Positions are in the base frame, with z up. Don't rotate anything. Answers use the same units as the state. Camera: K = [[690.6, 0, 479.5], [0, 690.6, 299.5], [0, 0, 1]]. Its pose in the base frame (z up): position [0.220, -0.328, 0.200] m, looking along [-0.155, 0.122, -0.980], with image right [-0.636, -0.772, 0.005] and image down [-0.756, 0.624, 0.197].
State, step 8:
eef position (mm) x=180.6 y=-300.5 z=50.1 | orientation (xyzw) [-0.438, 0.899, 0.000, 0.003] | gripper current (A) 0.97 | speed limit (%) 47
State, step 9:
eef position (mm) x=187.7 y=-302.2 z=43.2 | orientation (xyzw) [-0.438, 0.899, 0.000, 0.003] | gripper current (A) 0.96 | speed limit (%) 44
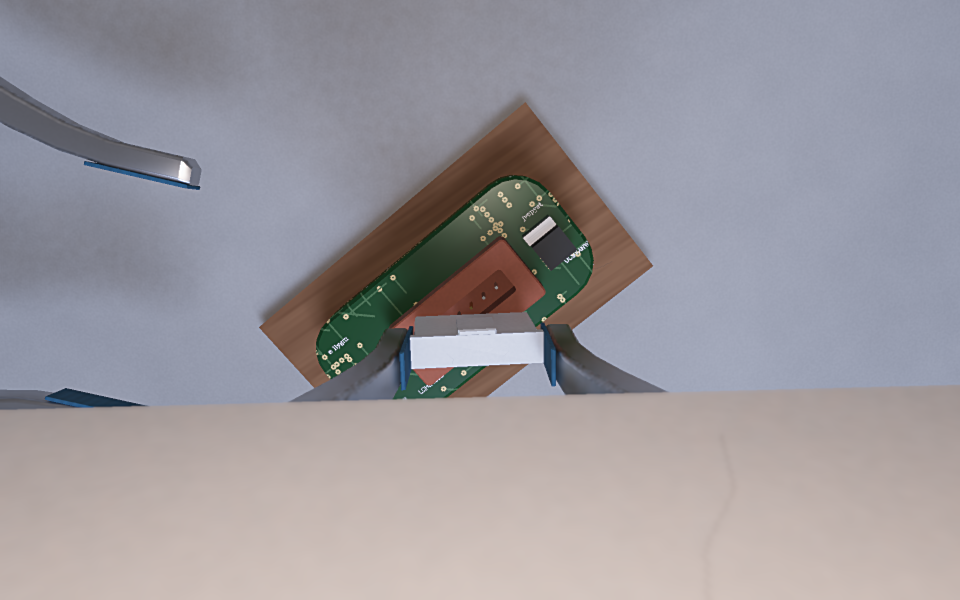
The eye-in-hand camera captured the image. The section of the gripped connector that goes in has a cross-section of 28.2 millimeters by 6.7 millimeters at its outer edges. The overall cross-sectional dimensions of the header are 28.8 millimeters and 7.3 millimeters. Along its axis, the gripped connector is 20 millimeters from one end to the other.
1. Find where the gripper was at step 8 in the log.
x=180.6 y=-300.5 z=50.1
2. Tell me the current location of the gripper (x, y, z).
x=187.7 y=-302.2 z=43.2
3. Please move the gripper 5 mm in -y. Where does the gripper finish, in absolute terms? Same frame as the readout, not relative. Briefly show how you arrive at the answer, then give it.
Now at x=187.7 y=-302.2 z=43.2
Move by x=0.0 y=-5.0 z=0.0
x: 187.7 + 0.0 = 187.7
y: -302.2 - 5.0 = -307.2
z: 43.2 + 0.0 = 43.2
=> x=187.7 y=-307.2 z=43.2
